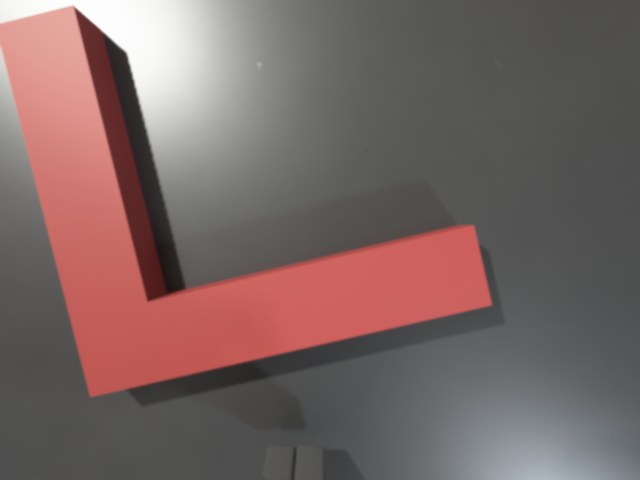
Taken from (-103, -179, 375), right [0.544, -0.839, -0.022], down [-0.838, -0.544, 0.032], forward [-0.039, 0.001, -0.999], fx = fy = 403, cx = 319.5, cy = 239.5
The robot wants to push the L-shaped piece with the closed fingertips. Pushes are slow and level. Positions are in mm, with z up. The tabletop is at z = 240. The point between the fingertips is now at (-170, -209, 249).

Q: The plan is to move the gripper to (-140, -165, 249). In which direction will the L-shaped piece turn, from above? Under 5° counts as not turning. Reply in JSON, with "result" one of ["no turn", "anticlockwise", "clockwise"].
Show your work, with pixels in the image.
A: The push goes from (296, 454) to (228, 302).
In the image, it goes mostly up.
The center of mass is at (199, 248).
The push's line passes through the center of mass.
Pushing up, through the center of mass, slides it with almost no turn.
Answer: {"result": "no turn"}

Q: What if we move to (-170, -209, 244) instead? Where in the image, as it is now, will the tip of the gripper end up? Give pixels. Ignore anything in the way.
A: (298, 446)

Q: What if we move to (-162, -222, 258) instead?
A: (345, 472)

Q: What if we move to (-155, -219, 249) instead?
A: (348, 433)
